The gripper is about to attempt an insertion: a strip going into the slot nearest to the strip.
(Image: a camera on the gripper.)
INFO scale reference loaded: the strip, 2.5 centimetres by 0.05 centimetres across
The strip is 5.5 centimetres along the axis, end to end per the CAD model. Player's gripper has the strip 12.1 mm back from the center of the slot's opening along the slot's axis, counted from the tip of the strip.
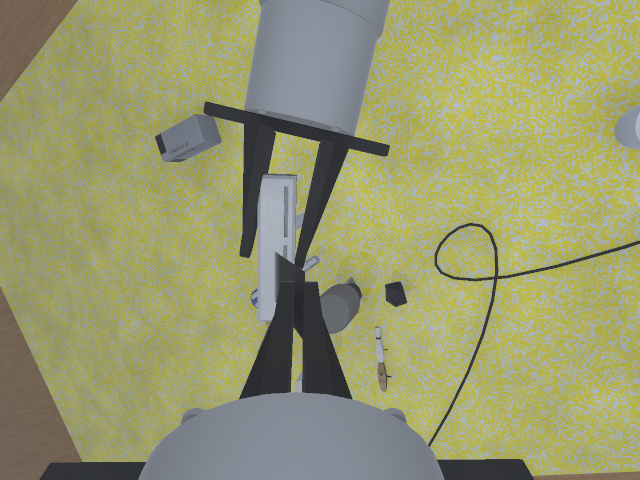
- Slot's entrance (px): (285, 269)
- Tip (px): (275, 276)
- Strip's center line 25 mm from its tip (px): (285, 287)
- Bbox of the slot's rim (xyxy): [283, 245, 287, 292]
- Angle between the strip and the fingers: 23.0°
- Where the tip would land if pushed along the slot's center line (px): (276, 269)
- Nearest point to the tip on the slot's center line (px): (283, 276)
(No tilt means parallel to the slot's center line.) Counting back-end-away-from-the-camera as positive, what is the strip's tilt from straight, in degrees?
-10.2 degrees
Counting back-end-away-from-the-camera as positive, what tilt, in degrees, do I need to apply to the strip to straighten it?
10.2 degrees
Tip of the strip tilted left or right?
Left
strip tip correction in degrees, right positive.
13.2
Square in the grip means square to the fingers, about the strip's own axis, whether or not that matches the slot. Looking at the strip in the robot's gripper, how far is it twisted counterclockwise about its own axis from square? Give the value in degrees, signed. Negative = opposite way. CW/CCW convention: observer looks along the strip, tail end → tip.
1.0
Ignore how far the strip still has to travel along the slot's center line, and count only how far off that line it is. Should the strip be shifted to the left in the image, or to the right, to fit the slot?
It should be shifted to the right.
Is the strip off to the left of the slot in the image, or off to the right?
It's off to the left.
